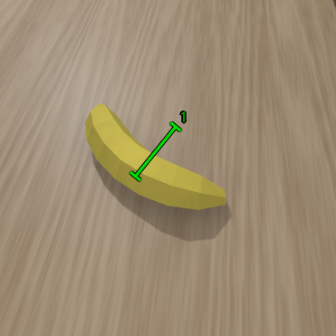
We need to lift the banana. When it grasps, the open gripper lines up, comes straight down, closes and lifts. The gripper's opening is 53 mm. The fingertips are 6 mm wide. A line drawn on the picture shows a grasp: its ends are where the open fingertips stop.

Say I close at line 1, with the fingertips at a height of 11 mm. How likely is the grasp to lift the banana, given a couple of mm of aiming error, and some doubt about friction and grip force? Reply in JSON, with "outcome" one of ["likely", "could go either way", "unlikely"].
{"outcome": "unlikely"}
